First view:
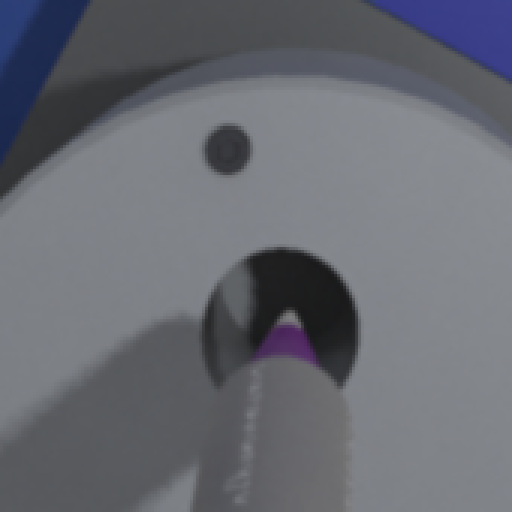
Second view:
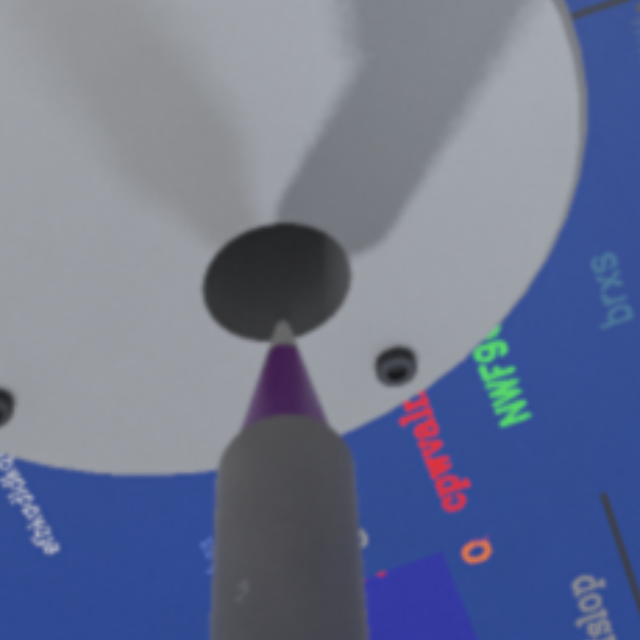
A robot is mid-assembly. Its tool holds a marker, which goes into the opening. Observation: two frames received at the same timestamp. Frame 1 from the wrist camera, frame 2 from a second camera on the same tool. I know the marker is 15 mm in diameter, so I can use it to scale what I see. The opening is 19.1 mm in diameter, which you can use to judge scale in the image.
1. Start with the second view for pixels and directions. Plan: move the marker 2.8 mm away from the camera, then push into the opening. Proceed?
Not yet. That move goes the wrong way. Swing the marker's rear end 3° right and 11° away from the camera, pivoting on its leading end. Shift the marker 2.8 mm towards the camera. Then push it straight in.
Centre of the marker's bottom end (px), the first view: (289, 317)
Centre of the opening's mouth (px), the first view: (280, 334)
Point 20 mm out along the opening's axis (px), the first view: (276, 373)
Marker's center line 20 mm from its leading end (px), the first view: (282, 394)
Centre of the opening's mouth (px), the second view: (277, 283)
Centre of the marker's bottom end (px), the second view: (282, 326)
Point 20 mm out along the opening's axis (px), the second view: (292, 401)
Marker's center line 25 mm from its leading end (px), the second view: (285, 453)
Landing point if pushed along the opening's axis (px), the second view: (279, 300)
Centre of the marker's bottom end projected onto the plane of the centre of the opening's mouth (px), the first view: (290, 310)

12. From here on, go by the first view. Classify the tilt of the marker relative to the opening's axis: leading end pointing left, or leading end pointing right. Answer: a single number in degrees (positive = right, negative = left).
1

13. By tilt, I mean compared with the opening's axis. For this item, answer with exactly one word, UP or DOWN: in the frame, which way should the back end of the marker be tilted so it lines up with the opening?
UP

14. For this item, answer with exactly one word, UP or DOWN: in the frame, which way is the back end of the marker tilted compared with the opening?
DOWN
